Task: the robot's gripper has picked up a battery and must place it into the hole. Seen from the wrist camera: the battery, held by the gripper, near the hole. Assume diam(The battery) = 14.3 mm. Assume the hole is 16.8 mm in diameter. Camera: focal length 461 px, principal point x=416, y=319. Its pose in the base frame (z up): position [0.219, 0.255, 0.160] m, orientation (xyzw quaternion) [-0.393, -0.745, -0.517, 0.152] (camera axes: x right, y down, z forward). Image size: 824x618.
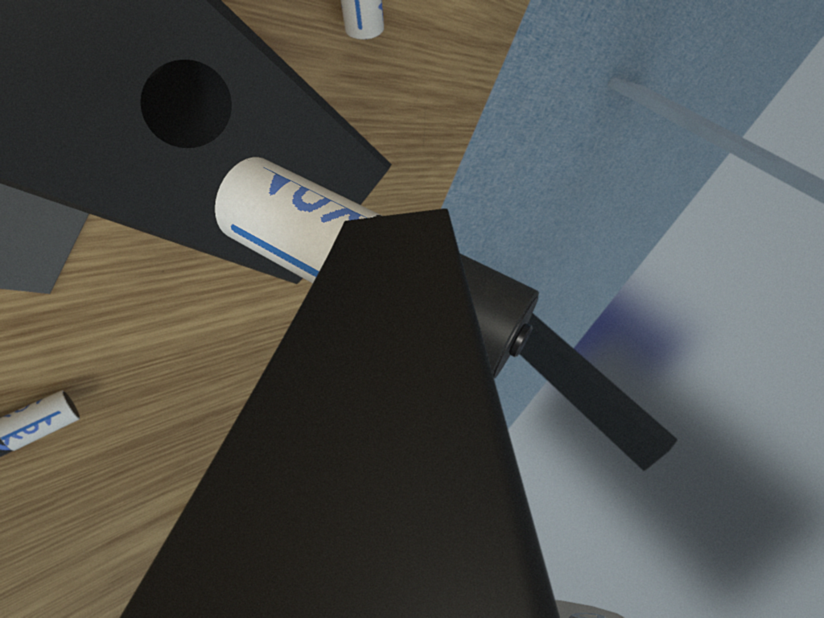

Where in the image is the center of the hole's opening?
x=188, y=106
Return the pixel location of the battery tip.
x=248, y=198
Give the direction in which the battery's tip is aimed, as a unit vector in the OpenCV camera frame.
[-0.85, -0.46, 0.27]
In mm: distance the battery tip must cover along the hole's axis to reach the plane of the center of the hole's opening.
26.7 mm
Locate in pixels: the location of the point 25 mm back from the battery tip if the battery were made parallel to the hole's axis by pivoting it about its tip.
x=330, y=291
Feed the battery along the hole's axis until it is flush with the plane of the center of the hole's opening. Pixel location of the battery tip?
x=181, y=123
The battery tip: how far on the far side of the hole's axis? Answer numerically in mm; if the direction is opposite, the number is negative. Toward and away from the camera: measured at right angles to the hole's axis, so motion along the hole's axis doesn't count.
+1.6
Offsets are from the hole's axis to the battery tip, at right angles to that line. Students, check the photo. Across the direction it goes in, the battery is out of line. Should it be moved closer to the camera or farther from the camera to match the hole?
Closer
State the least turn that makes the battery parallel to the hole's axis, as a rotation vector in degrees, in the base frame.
[11, 15, 0]
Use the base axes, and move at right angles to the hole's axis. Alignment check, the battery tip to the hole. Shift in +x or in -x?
-x
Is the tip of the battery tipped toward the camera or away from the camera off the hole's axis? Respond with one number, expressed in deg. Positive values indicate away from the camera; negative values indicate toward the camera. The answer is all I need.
-7
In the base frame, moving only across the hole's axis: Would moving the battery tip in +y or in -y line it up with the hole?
-y
